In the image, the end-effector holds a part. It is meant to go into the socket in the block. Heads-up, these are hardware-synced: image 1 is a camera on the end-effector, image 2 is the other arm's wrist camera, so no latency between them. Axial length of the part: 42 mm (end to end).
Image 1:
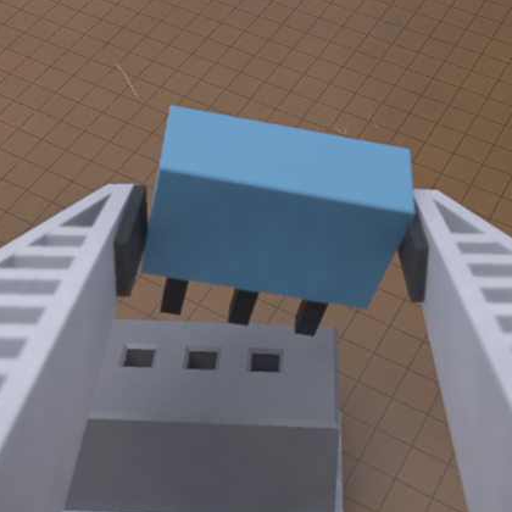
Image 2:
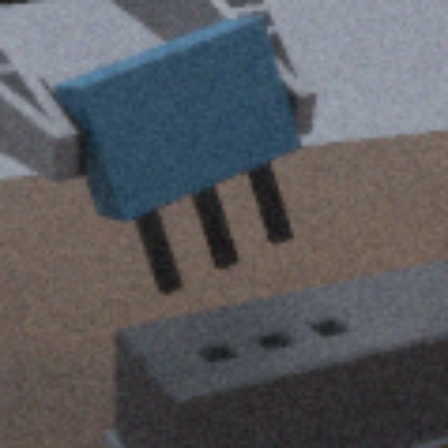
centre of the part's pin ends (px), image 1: x=238, y=316
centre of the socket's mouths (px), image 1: x=202, y=357
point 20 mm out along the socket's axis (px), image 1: x=199, y=271
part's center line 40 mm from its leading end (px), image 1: x=288, y=165
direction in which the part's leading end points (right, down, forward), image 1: [-0.21, 0.66, 0.73]
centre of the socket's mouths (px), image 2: x=273, y=338
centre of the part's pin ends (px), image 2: x=227, y=264
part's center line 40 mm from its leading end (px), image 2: x=161, y=59
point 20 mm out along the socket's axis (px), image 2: x=278, y=244
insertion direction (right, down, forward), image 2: [-0.02, 0.88, 0.47]
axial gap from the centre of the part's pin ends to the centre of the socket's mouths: 15 mm
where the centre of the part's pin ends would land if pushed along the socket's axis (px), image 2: x=225, y=333
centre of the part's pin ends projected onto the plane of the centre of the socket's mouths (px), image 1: x=239, y=379

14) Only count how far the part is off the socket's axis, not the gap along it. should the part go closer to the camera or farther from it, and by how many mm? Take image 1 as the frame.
farther from the camera, 6 mm

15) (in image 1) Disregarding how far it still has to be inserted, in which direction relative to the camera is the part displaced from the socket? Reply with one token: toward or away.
toward

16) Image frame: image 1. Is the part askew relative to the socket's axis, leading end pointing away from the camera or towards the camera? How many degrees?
away, 18°

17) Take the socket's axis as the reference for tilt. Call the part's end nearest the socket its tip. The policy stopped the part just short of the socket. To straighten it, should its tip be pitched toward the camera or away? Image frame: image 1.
Its tip should be pitched toward the camera.

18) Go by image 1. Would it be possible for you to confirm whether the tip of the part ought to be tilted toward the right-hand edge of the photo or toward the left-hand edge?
It ought to be tilted toward the right-hand edge.

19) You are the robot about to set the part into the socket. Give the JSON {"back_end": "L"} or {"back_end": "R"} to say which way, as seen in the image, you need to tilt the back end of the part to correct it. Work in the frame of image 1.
{"back_end": "L"}

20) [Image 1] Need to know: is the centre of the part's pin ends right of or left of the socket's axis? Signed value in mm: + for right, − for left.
+7

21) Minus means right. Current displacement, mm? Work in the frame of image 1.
-7 mm

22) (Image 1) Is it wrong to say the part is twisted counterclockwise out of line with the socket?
No

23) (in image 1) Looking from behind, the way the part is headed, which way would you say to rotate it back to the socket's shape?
Clockwise.

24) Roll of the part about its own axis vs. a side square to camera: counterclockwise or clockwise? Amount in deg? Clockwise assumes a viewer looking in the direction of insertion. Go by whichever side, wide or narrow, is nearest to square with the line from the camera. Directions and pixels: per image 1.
counterclockwise, 12°

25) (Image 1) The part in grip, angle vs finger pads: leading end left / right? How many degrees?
left, 11°

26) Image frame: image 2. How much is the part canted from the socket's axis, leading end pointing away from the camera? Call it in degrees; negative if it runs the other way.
-9

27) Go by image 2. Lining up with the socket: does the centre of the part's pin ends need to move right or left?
right

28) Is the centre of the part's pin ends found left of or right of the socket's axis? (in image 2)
left
